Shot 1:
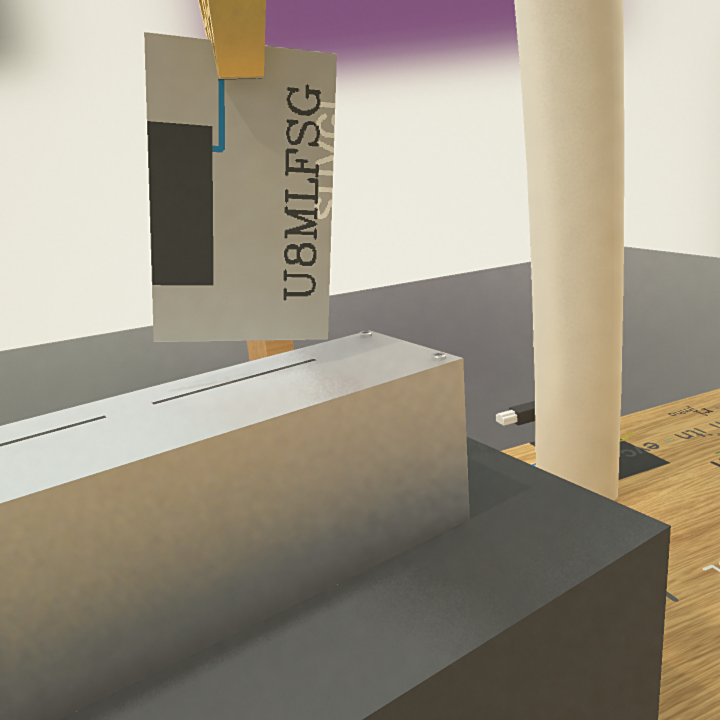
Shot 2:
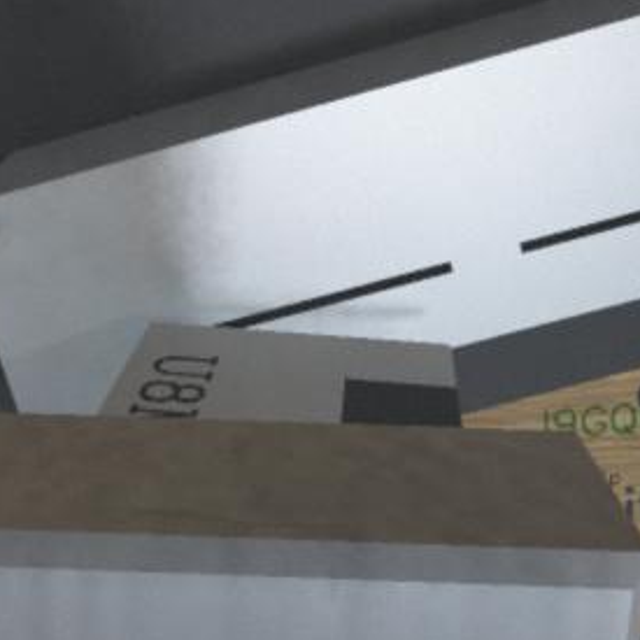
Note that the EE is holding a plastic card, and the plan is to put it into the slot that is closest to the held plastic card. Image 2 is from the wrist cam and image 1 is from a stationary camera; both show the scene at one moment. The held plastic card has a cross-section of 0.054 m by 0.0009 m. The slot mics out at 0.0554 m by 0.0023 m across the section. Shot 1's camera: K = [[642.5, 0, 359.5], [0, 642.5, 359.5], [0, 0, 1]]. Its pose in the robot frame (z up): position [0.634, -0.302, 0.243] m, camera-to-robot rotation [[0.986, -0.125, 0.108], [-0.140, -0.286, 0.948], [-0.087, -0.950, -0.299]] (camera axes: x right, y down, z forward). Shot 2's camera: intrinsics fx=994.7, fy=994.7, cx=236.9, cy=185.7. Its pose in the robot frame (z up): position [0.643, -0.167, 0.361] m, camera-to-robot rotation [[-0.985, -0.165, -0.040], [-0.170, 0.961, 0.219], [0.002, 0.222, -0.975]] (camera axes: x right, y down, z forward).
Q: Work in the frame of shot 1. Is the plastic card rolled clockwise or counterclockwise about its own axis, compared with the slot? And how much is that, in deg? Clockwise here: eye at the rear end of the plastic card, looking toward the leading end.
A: 17° clockwise

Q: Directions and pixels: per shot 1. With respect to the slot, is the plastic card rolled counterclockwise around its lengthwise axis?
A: no

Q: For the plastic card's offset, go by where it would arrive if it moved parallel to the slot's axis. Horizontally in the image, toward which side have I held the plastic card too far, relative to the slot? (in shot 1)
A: The right.

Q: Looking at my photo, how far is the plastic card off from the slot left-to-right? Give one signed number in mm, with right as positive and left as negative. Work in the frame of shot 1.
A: +3 mm

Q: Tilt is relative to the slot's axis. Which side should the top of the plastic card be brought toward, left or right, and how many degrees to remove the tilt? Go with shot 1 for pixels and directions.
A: Left, 8°

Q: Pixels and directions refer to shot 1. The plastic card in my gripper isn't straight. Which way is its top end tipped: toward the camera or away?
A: Away from the camera.

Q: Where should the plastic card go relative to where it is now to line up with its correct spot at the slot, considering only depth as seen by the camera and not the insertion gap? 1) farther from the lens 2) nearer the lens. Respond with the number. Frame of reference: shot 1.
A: 2

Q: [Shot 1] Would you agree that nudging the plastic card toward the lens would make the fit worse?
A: No
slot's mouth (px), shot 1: x=239, y=380
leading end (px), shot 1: x=243, y=340
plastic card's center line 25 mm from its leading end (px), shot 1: x=244, y=260
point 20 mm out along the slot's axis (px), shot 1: x=230, y=318
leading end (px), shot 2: x=297, y=334
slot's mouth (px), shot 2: x=311, y=304
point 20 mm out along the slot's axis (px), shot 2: x=320, y=343
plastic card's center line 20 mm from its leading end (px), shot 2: x=286, y=383
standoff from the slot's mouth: 12 mm
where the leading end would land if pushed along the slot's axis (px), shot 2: x=293, y=311
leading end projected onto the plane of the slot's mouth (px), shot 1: x=249, y=376
